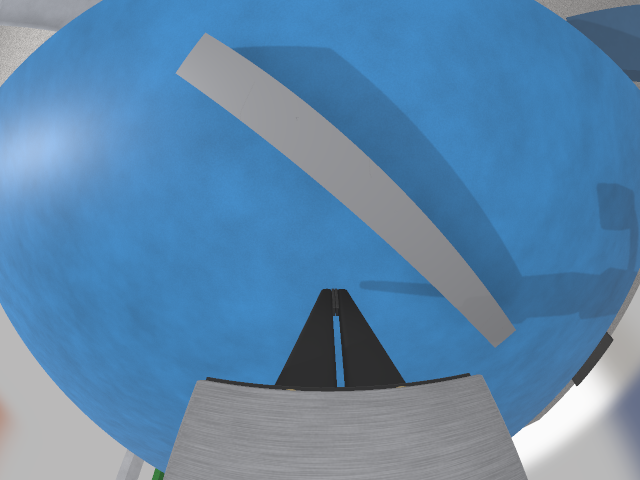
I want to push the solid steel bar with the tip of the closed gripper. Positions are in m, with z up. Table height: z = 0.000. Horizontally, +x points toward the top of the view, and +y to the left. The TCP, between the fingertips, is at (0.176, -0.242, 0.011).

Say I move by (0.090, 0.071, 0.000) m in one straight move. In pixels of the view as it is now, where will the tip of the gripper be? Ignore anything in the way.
(187, 129)

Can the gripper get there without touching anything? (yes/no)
yes
